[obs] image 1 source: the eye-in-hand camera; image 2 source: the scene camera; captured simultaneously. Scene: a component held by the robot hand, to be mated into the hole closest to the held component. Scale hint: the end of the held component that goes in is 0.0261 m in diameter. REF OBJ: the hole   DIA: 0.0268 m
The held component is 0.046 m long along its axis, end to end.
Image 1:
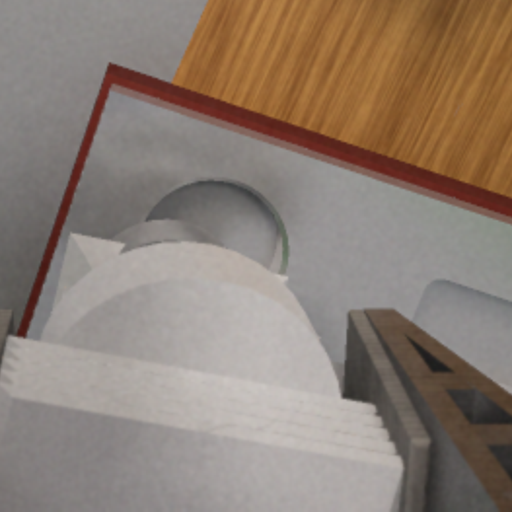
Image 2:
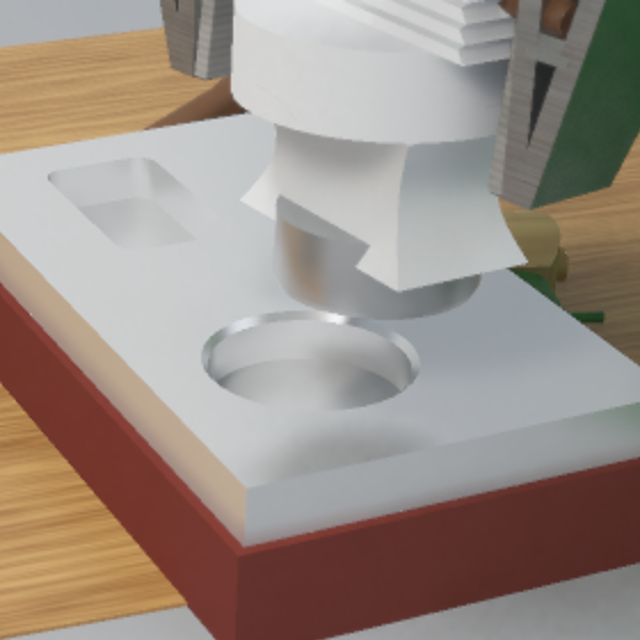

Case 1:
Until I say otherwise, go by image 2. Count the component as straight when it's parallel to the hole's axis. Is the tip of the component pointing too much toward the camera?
Yes

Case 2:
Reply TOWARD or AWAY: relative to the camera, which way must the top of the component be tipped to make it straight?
TOWARD

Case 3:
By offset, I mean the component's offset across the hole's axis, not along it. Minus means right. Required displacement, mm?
7.7 mm

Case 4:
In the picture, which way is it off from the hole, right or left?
right

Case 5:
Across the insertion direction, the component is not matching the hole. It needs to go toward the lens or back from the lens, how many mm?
Back from the lens, 5.4 mm.

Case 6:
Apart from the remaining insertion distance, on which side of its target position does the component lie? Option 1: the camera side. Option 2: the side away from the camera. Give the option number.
1
